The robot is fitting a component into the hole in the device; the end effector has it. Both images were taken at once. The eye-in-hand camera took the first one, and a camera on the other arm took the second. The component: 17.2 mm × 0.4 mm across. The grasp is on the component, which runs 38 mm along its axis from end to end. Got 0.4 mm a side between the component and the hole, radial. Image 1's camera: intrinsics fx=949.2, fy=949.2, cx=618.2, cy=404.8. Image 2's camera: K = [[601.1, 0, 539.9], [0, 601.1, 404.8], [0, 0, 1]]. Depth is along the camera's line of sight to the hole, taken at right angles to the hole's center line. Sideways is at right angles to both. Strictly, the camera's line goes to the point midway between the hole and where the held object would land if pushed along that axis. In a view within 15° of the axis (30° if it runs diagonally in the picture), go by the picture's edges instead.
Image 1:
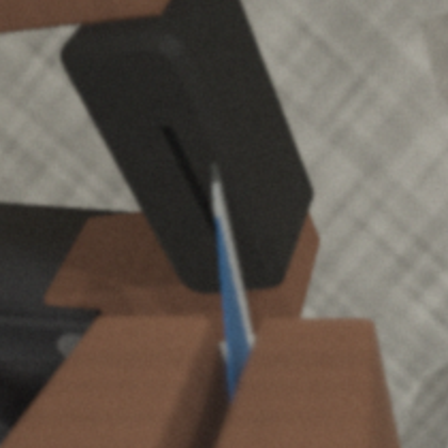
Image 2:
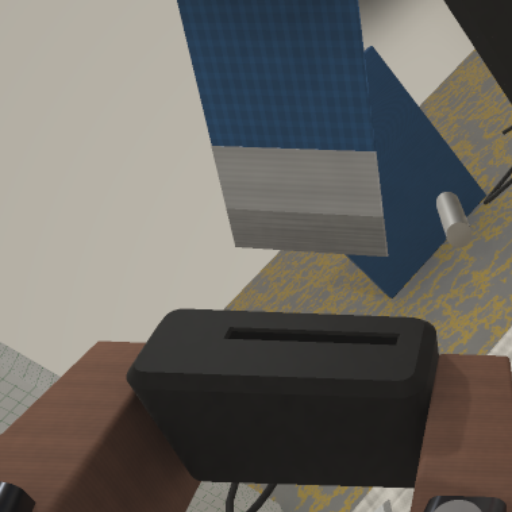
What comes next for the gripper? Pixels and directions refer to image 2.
Swing the component's back end 5.9 deg to the left and 17.8 deg toward the viewer, pivoting on its tip. Twist it 10.6 deg anticlockwise, as seen from its back end. Shift the component 2.2 mm to the left and 4.6 mm toward the viewer. Then push it straight in.
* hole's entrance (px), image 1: (201, 204)
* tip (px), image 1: (231, 242)
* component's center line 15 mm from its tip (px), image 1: (239, 328)
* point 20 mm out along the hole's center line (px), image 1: (139, 330)
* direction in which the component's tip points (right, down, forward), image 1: [-0.33, -0.64, 0.70]
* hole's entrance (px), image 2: (313, 336)
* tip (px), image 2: (310, 251)
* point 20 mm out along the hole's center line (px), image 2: (255, 156)
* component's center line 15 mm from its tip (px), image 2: (281, 90)
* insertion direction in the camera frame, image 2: [-0.04, 0.67, 0.75]
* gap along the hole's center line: 7.3 mm
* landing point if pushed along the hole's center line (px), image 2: (326, 305)
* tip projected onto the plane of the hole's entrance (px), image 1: (249, 200)
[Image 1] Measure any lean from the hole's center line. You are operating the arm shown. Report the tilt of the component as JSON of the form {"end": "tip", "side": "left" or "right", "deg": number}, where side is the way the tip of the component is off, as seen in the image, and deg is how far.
{"end": "tip", "side": "left", "deg": 12.9}
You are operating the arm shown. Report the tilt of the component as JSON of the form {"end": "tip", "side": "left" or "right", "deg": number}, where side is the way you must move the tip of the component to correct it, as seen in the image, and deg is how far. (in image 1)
{"end": "tip", "side": "right", "deg": 12.9}
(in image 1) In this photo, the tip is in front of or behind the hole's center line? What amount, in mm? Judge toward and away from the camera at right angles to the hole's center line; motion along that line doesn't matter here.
3.2 mm in front
